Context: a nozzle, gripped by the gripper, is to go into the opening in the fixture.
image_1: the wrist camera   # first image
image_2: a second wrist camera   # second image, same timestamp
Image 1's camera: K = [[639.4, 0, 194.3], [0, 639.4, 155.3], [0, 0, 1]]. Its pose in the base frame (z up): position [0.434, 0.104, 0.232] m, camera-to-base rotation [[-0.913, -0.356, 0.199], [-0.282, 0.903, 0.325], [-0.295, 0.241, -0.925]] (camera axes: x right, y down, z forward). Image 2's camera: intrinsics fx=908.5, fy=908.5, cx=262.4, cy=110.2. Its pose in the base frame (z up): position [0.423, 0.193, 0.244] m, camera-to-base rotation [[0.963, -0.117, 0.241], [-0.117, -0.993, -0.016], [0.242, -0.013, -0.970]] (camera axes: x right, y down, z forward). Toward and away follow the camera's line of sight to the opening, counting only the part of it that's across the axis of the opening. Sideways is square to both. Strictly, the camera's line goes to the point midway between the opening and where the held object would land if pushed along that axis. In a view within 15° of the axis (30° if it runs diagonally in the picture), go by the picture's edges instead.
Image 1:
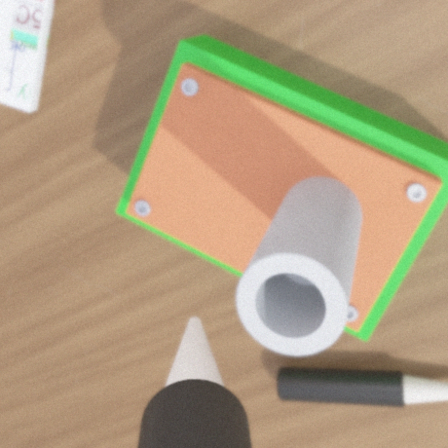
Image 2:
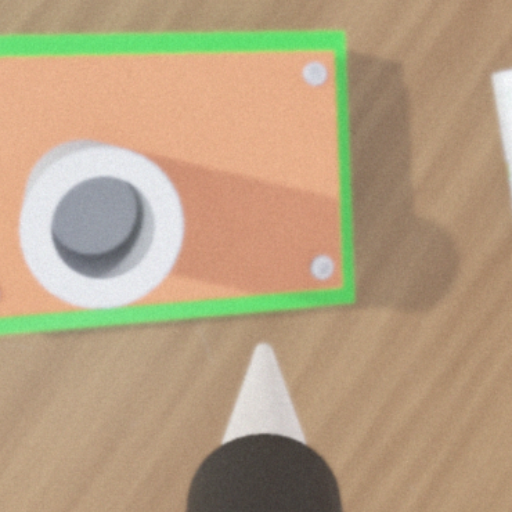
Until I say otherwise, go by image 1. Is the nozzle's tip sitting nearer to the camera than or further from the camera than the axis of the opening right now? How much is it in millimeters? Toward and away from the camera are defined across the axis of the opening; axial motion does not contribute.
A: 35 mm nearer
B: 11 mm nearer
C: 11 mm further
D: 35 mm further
B
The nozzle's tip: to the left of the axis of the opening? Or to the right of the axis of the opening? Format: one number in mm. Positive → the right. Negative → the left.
-15
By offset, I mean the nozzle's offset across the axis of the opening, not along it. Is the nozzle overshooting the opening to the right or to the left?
left
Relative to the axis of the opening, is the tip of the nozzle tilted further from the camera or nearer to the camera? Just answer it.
Further
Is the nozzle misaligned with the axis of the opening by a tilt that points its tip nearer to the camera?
No
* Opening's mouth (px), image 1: [290, 305]
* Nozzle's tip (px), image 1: [194, 322]
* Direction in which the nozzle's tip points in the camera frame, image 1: [0.00, -0.18, 0.98]
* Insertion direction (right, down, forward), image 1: [0.29, -0.24, 0.92]
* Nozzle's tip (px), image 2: [263, 351]
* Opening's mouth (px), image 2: [103, 227]
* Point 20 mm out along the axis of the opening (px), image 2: [114, 244]
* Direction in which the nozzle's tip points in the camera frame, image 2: [0.00, -0.18, 0.98]
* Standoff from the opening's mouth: 41 mm
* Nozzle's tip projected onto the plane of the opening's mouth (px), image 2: [202, 289]
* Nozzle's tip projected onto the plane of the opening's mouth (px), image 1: [248, 235]
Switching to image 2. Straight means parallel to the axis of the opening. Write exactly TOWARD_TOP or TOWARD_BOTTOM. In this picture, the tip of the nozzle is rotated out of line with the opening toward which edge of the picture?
TOWARD_TOP
